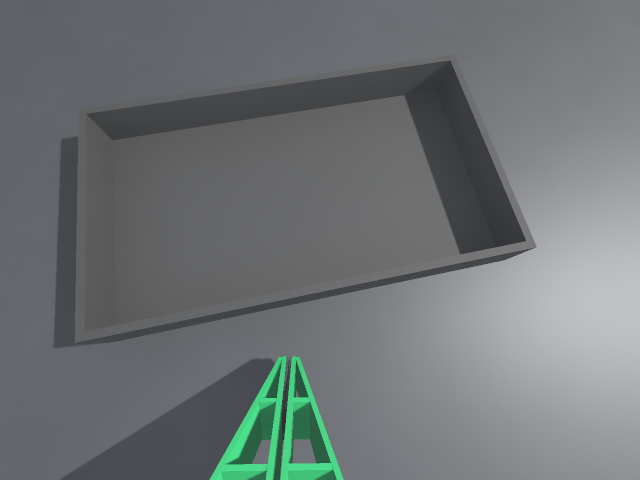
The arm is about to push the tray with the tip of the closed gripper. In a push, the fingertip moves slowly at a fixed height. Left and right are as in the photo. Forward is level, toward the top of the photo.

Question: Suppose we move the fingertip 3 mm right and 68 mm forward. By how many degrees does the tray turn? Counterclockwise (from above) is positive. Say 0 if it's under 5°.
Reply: 0
